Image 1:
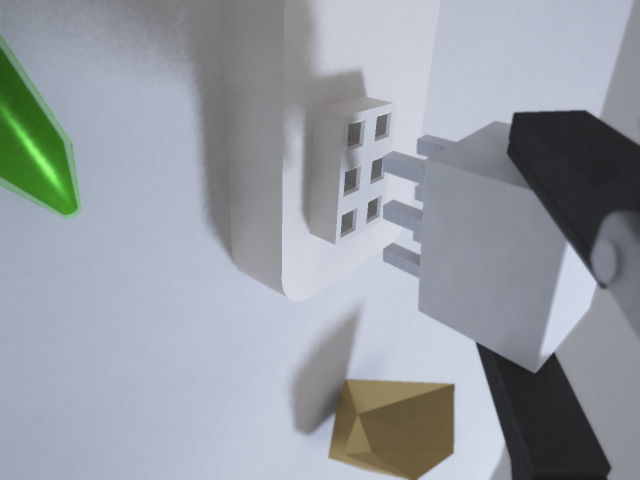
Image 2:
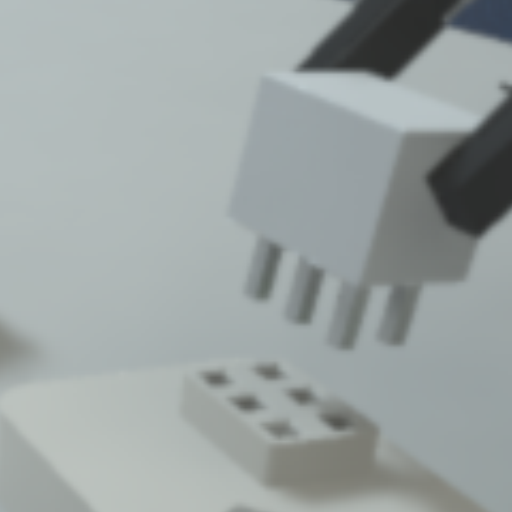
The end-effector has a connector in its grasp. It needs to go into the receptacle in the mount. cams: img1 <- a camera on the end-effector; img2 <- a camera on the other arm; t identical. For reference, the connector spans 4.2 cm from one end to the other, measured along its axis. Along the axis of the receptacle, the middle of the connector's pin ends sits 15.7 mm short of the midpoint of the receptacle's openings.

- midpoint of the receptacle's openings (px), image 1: (365, 175)
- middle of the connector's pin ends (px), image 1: (404, 199)
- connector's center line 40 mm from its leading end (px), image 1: (576, 263)
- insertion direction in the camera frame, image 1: [-0.77, -0.34, 0.55]
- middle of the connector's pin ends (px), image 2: (321, 319)
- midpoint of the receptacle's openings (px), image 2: (278, 399)
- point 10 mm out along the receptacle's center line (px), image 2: (286, 350)
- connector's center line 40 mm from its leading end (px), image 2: (382, 108)
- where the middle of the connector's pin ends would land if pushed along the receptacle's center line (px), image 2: (308, 395)
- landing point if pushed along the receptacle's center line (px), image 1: (351, 181)

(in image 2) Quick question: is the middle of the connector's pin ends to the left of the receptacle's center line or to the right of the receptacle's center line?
right

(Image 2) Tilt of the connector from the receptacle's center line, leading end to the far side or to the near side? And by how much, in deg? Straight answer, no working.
near side, 2°

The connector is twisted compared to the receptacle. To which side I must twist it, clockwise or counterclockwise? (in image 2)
Clockwise

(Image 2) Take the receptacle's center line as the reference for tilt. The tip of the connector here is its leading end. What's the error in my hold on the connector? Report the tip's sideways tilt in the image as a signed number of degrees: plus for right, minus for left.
-6°

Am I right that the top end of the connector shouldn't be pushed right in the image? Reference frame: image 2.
Yes

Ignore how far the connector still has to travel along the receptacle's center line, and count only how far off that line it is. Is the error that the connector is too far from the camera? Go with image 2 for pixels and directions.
Yes

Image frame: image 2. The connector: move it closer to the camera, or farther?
Closer

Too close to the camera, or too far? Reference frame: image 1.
Too close.
